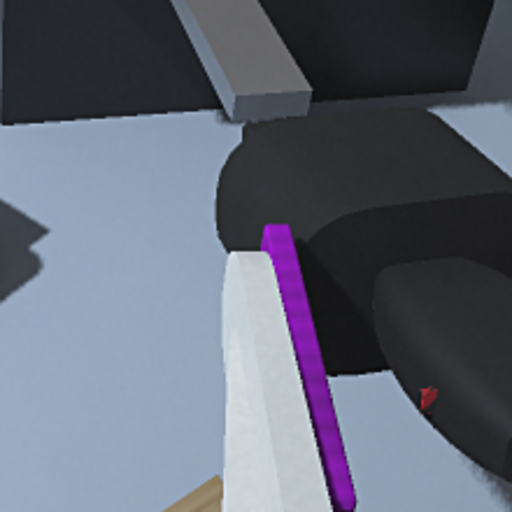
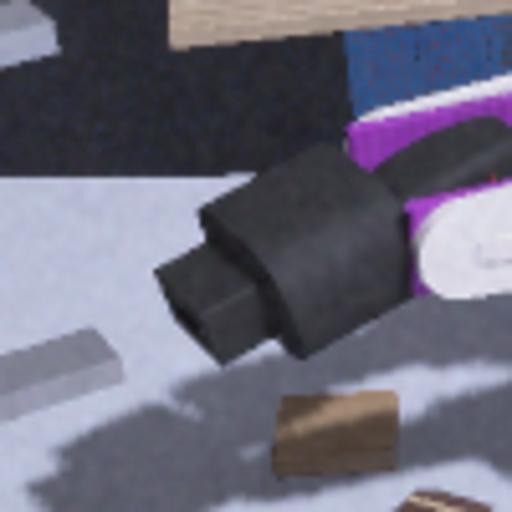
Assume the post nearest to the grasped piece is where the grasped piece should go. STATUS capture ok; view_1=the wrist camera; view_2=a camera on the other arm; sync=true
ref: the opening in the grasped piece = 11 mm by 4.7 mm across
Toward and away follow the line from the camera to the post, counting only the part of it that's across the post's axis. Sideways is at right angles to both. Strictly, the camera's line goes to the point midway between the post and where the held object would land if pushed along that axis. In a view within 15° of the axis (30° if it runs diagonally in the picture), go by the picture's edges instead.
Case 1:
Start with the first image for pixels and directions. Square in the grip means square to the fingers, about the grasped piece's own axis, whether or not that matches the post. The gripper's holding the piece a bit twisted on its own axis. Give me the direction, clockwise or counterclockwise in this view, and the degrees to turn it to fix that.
Clockwise, 2.2°
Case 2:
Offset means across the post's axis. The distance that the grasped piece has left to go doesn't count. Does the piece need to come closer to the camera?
No.
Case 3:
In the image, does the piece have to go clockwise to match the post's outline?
Yes.
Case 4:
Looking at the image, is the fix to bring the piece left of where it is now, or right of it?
The fix is to bring it left.
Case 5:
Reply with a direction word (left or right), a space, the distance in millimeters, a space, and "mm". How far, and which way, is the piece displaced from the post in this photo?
right 0.6 mm
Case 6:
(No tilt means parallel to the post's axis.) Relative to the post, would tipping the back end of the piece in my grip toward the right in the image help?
No
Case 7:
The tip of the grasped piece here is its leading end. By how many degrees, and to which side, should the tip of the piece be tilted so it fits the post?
6.4° to the right
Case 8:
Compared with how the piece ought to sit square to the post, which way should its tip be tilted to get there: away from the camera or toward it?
Toward it
